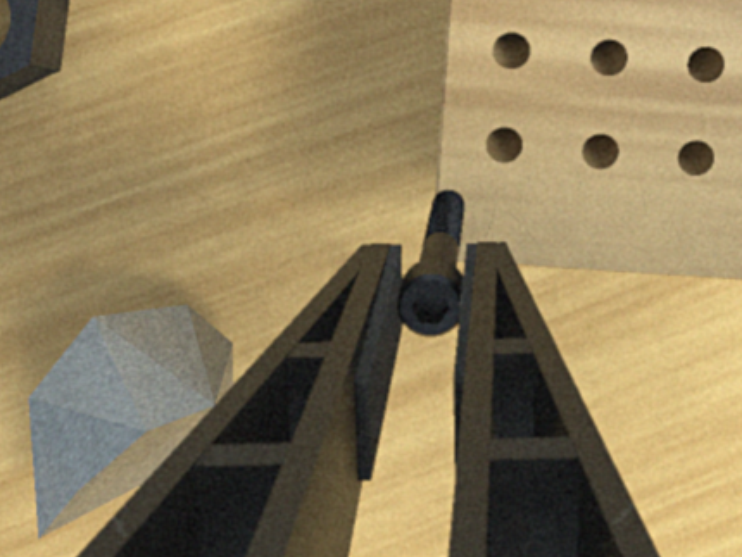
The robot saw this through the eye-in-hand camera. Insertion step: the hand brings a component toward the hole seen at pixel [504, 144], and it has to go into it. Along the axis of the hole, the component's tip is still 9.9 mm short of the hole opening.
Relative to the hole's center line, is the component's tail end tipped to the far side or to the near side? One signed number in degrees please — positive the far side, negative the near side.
0
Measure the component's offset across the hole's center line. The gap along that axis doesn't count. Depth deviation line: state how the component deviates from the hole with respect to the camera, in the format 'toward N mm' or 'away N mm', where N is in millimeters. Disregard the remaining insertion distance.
away 5 mm
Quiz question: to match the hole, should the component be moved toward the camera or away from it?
Toward it
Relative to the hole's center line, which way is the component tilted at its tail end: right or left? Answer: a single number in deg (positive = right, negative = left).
0
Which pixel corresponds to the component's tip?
(448, 204)
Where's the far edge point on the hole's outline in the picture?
(502, 162)
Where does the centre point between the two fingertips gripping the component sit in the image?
(434, 282)
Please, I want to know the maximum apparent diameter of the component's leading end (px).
34 px
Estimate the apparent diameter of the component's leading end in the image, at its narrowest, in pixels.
33 px
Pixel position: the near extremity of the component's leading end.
(450, 188)
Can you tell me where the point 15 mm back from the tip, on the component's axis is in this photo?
(438, 260)
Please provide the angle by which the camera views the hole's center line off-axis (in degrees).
18 degrees
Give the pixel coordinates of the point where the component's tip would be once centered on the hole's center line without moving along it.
(503, 172)
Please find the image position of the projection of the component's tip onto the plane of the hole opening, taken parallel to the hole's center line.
(453, 175)
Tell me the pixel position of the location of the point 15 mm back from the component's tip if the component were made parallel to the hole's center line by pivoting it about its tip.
(438, 260)
